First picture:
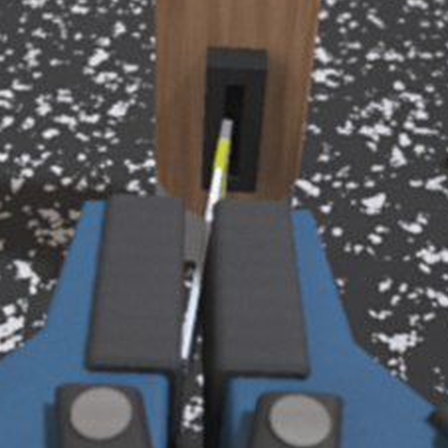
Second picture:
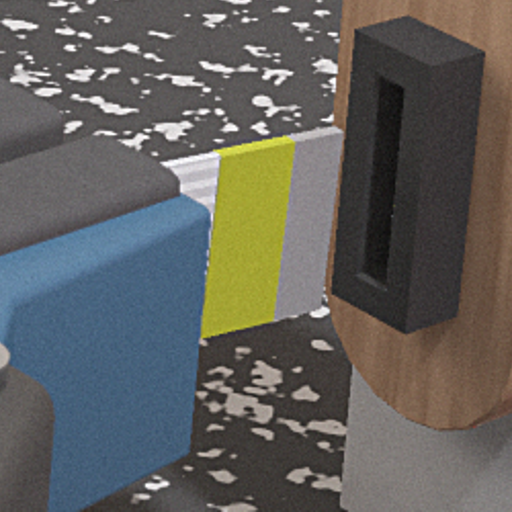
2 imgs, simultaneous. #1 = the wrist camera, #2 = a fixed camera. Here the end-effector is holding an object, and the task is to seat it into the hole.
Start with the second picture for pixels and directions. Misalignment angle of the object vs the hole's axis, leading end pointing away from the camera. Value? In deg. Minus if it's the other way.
-3
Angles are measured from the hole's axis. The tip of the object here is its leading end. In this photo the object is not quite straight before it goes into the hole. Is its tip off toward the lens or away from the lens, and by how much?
Toward the lens, 3°
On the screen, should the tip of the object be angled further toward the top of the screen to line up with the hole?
Yes
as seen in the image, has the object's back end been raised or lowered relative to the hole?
it's been raised.
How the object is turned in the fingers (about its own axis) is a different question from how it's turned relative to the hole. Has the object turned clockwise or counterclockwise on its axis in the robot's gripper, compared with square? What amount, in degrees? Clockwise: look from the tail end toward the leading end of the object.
0°
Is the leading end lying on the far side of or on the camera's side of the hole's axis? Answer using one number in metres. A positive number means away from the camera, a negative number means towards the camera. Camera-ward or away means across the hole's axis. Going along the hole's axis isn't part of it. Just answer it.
+0.002
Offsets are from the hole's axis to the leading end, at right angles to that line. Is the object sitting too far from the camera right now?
Yes
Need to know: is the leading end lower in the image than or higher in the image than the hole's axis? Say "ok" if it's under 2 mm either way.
ok
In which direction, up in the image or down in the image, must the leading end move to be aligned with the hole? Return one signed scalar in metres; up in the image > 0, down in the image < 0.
+0.001
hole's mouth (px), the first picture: [232, 133]
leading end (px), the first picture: [223, 163]
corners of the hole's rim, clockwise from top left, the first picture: [225, 85], [245, 86], [238, 177], [220, 176]
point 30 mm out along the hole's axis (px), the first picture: [227, 304]
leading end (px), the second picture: [327, 218]
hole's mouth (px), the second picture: [380, 182]
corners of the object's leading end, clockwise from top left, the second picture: [334, 126], [343, 131], [320, 309], [311, 303]
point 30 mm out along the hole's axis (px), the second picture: [26, 291]
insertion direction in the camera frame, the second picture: [0.69, -0.18, 0.70]
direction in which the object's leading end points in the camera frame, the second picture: [0.75, -0.13, 0.65]
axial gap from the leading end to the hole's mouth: 0.004 m
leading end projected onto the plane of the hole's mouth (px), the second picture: [368, 205]
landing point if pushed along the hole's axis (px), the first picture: [224, 145]
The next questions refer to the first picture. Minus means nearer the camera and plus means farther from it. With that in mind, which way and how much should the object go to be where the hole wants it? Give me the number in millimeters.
-2 mm
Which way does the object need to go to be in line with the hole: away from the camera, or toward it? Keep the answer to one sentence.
It needs to go toward the camera.
